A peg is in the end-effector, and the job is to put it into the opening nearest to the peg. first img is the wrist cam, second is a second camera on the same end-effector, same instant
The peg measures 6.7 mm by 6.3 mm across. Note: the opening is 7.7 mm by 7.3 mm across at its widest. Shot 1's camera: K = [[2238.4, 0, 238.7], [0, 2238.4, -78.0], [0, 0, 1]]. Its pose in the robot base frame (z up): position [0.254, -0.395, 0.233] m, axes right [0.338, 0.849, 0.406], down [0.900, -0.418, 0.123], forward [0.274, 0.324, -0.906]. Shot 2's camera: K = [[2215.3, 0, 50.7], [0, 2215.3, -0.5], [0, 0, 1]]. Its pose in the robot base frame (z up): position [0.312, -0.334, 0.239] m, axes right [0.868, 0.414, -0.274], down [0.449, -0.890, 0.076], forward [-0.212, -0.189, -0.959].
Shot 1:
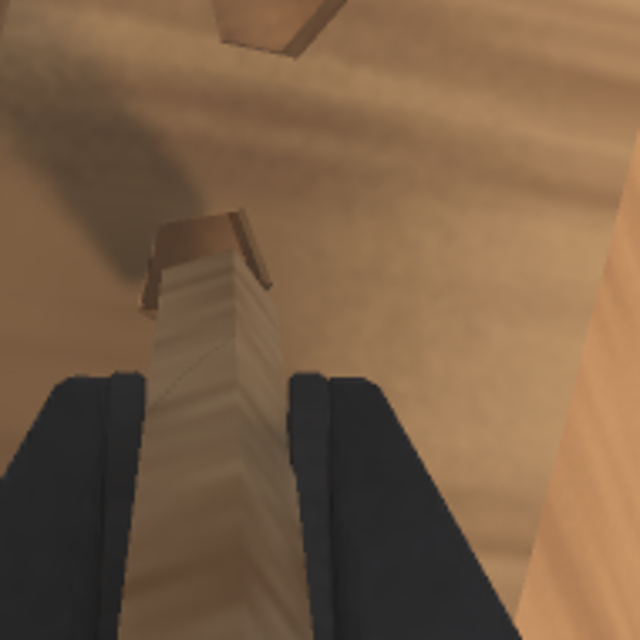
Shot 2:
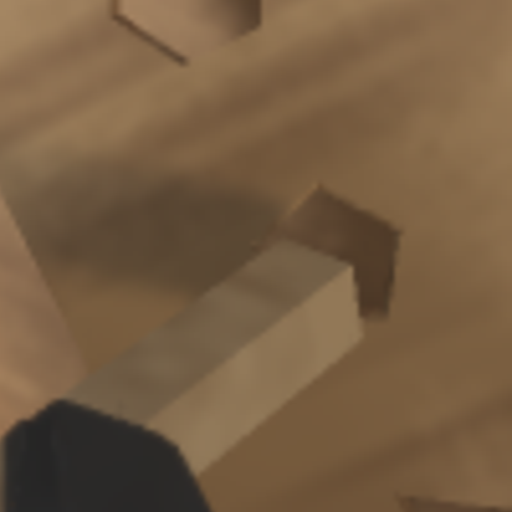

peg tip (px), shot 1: (213, 307)
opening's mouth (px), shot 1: (204, 274)
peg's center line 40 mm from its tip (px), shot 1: (210, 553)
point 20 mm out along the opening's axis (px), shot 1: (364, 383)
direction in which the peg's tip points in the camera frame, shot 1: [-0.01, -0.06, 1.00]
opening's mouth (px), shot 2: (328, 261)
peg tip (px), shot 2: (310, 298)
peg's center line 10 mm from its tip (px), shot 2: (211, 373)
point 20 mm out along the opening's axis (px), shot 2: (262, 343)
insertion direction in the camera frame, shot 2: [0.27, -0.08, 0.96]
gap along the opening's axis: 3.9 mm
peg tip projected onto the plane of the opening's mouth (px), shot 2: (321, 283)
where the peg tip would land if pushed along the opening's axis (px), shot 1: (186, 287)
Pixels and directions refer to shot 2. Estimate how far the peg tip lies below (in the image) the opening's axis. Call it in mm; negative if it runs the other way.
1.2
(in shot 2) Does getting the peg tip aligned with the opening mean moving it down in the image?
no
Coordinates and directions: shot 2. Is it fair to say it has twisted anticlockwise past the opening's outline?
Yes
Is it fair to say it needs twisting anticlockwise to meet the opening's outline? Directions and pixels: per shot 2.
No
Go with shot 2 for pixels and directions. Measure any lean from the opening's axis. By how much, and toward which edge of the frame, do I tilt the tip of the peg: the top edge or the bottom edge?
12.3° toward the bottom edge
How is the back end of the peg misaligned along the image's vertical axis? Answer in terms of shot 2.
Tilted down
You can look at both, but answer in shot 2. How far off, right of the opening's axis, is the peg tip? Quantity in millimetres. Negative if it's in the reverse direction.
-0.4
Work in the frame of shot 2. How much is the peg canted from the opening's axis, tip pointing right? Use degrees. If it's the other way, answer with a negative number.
20.1
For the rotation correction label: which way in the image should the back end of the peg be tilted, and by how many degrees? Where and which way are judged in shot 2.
Right, 20.1°
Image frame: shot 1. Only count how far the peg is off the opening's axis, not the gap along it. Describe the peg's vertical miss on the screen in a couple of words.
Too far down
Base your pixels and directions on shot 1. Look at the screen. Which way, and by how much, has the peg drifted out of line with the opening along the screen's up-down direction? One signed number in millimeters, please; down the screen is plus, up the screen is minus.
+0.6 mm
